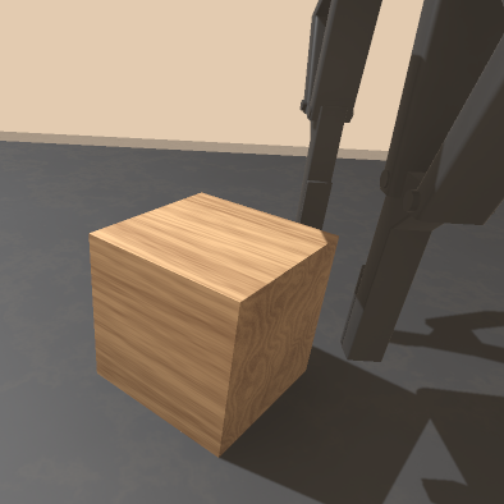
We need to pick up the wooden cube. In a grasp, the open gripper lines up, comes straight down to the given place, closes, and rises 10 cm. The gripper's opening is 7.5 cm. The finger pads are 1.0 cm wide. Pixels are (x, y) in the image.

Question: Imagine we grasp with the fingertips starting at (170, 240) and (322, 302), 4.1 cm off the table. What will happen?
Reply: It's held firmly, and lifts cleanly.
